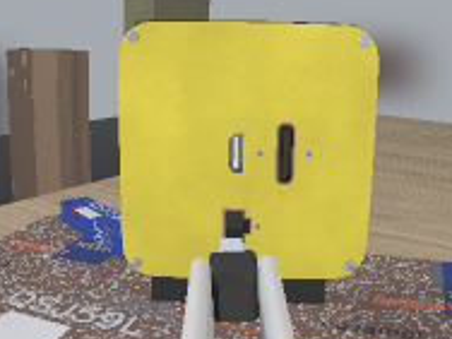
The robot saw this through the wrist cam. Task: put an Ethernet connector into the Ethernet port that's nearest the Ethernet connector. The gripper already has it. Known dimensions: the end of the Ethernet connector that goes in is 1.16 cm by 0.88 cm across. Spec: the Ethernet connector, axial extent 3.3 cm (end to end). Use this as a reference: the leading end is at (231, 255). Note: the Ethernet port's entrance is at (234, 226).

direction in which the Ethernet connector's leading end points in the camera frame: [-0.03, -0.19, 0.98]
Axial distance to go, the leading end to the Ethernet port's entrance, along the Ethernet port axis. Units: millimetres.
Unclear from this far: about 36 to 59 mm. A closer look would settle it.
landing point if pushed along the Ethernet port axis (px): (231, 214)
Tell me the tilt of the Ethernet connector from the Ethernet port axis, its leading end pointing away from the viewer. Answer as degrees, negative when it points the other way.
0
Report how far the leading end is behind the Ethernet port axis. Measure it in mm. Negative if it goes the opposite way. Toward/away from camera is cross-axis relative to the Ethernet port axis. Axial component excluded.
-4.5
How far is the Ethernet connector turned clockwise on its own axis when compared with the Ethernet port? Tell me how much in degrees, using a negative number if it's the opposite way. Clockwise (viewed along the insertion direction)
-4
